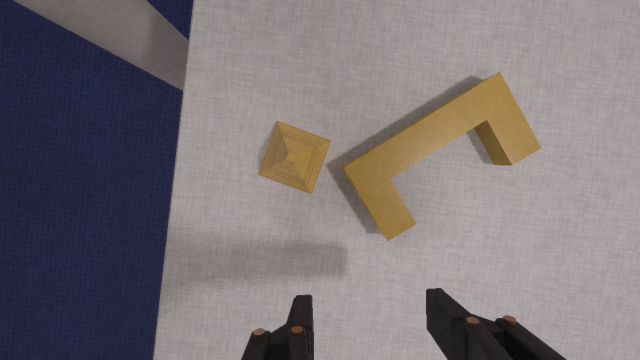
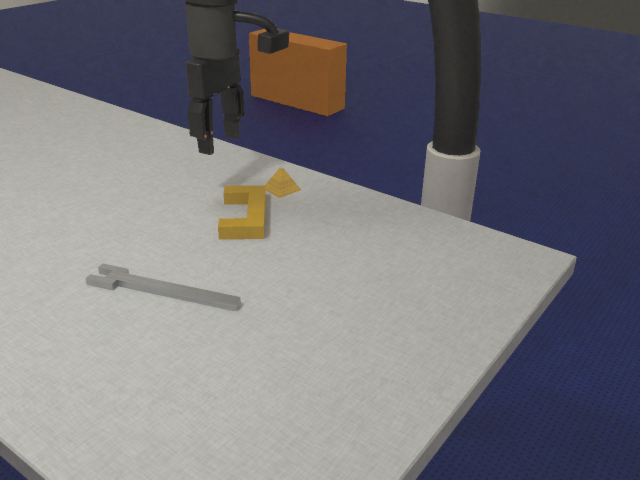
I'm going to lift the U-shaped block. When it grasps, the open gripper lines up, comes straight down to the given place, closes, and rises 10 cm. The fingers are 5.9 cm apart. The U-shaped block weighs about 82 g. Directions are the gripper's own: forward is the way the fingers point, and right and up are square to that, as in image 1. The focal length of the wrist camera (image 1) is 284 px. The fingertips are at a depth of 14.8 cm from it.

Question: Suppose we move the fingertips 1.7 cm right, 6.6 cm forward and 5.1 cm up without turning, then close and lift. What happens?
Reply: It's held firmly, and lifts cleanly.

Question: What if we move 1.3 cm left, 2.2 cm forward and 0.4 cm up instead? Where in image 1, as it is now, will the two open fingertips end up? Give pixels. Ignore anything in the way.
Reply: [290, 289] and [389, 284]

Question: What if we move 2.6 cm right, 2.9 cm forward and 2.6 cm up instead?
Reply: [352, 247] and [447, 242]

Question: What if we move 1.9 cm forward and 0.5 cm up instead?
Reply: [312, 288] and [412, 283]

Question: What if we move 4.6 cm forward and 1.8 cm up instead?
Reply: [311, 251] and [398, 247]

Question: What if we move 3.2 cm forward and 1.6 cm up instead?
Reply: [311, 261] and [405, 257]

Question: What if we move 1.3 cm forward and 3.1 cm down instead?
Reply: [315, 355] and [417, 349]

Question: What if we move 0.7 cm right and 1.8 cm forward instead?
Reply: [325, 297] and [425, 292]

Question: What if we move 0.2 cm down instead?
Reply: [313, 318] and [425, 312]
